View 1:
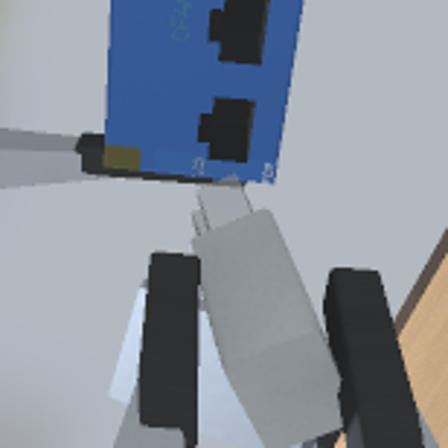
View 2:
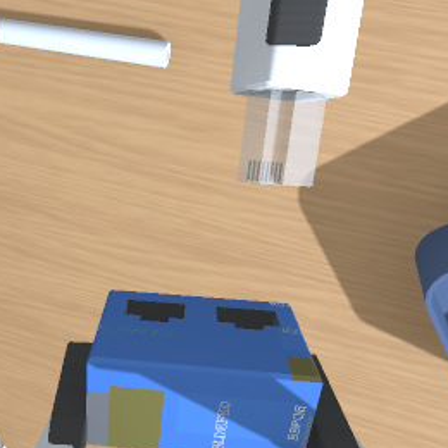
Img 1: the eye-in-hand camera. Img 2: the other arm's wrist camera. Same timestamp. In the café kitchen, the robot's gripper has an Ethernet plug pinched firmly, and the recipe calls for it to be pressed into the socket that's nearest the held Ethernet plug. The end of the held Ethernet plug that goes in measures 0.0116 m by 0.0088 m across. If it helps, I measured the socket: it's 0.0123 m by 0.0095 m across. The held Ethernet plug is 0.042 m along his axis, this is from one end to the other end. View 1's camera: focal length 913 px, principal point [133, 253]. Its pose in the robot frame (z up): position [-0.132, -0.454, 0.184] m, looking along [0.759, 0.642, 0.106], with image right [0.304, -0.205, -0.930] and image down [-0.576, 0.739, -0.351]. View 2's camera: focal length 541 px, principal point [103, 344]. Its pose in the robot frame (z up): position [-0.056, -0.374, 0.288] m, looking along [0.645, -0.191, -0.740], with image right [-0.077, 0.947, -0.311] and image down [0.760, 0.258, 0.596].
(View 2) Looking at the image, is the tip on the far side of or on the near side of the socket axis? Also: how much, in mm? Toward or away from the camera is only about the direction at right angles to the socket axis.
far side, 0.5 mm
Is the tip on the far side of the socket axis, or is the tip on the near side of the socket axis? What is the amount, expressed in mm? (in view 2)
far side, 0.5 mm
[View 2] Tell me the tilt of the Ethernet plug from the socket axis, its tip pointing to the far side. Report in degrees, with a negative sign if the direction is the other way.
-12
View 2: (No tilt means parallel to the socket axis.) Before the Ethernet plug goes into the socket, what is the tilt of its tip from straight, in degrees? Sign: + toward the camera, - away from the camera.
+12°
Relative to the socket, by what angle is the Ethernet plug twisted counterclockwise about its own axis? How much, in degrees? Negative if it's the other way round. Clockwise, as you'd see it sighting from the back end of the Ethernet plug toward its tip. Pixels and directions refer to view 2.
28
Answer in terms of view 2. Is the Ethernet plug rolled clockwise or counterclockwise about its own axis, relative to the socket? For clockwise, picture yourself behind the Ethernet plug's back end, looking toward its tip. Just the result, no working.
counterclockwise
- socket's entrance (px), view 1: [231, 130]
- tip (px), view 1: [229, 210]
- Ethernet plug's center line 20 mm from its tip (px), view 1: [255, 286]
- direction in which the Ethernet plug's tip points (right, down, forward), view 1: [-0.09, -0.56, 0.82]
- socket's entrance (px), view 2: [247, 316]
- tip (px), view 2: [274, 184]
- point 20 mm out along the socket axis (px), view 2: [263, 220]
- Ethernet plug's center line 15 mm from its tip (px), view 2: [287, 94]
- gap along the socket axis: 26.5 mm
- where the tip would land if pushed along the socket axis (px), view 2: [251, 315]
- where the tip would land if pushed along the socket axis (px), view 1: [232, 134]
